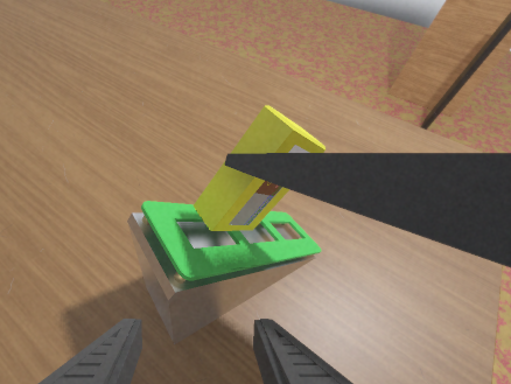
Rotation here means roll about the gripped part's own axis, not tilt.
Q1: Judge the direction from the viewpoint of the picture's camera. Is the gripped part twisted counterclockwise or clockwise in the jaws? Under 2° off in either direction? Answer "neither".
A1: neither
